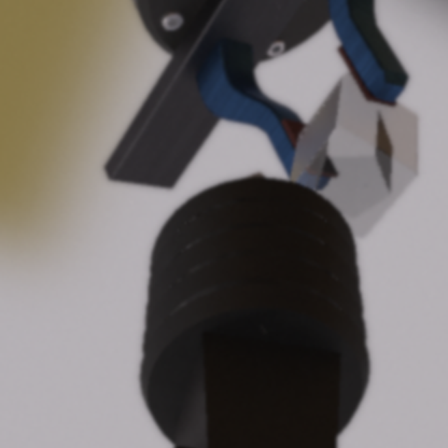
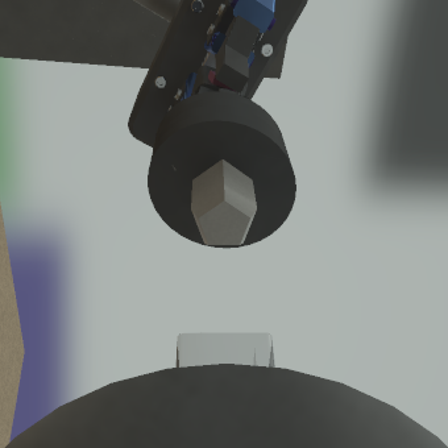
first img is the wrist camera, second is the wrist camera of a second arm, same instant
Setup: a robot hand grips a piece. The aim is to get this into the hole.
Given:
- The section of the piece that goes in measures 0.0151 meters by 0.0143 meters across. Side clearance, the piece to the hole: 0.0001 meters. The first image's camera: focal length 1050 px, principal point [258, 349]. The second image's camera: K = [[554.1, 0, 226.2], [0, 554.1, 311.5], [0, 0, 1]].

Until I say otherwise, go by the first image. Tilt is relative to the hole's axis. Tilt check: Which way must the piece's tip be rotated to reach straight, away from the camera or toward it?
The tip must be rotated 4° away from the camera.
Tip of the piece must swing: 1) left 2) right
2
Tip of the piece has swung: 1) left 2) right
1
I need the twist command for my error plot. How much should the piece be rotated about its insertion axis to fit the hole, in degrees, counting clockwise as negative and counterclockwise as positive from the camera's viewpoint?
-18°
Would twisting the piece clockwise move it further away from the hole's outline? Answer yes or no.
No
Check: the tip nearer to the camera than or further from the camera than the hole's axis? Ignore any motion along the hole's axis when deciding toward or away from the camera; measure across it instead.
nearer
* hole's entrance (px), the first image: [351, 185]
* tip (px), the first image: [252, 199]
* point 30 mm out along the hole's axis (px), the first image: [342, 273]
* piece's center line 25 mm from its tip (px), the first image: [253, 292]
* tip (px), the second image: [224, 225]
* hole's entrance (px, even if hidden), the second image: [224, 360]
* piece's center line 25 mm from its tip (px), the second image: [222, 180]
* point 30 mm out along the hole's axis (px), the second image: [221, 271]
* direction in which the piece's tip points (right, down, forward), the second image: [0.03, 0.60, -0.80]
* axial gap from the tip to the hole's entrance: 23.0 mm
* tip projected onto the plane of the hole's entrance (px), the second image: [226, 296]
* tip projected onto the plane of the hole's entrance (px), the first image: [267, 135]
